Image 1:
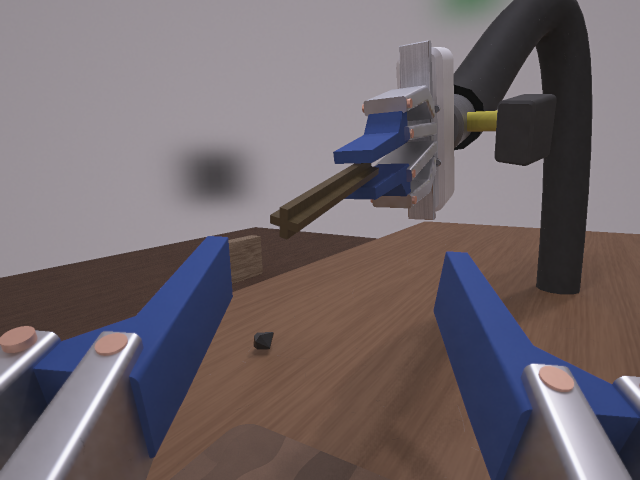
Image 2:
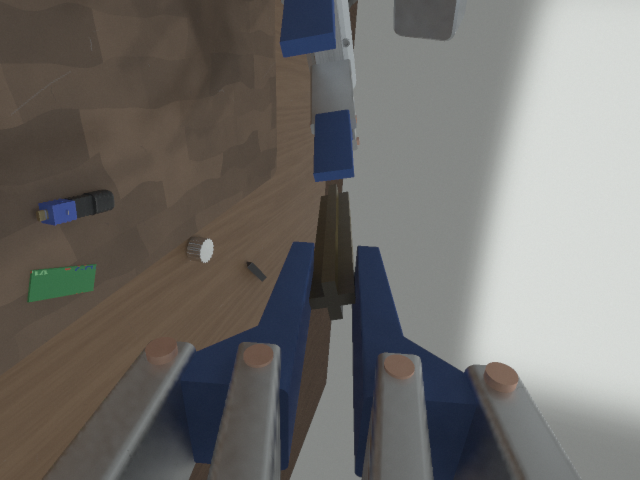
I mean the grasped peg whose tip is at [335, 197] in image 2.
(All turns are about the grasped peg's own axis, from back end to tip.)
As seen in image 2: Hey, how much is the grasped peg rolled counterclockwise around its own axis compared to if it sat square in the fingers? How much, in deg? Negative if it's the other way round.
14

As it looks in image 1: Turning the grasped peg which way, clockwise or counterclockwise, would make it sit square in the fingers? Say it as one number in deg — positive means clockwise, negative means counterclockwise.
-14
